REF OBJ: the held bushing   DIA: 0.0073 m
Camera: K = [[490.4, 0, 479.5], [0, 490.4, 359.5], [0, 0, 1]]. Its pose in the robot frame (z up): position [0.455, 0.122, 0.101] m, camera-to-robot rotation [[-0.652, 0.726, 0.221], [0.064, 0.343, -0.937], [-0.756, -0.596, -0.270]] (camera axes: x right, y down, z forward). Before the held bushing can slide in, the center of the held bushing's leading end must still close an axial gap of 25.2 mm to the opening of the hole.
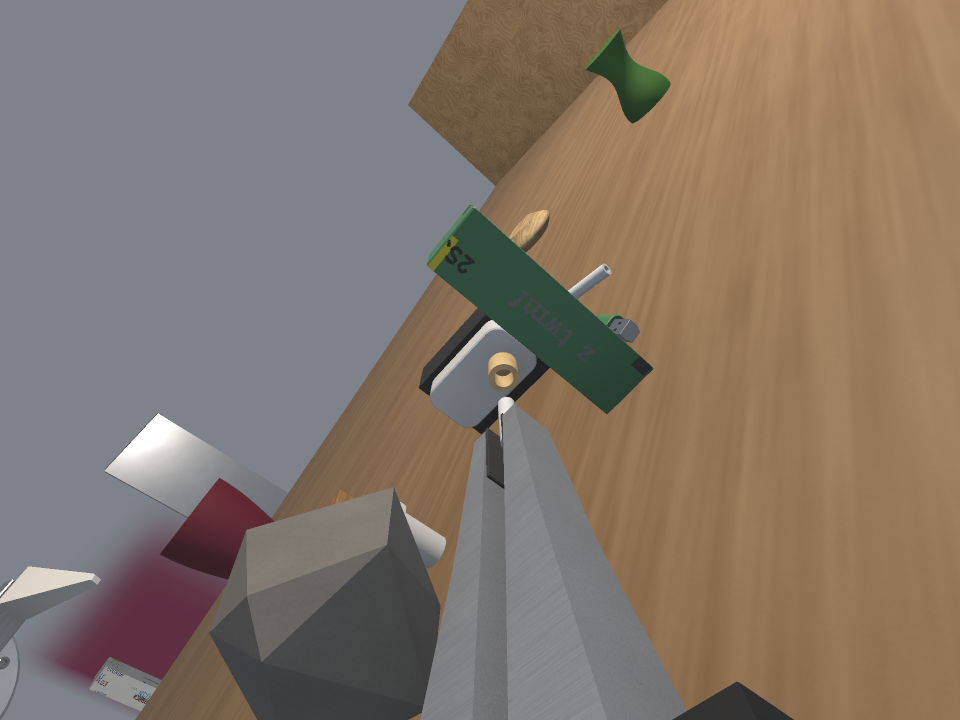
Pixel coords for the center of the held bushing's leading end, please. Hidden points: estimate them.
(506, 404)

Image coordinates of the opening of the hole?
(503, 378)

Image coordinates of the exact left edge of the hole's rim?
(494, 379)

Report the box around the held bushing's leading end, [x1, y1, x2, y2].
[497, 396, 514, 411]

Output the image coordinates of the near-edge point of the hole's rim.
(502, 369)

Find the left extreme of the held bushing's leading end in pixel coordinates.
(497, 405)

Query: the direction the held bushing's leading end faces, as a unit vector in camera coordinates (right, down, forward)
[0.00, -0.41, 0.91]

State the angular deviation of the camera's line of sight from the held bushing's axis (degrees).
30 degrees

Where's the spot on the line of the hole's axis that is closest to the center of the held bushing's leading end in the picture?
(506, 404)

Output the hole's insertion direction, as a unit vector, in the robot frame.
[-0.10, -1.00, 0.00]

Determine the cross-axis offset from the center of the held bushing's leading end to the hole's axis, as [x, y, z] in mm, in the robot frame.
[-0.1, 0.0, 0.0]

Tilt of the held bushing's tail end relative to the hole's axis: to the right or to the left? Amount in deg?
0 degrees
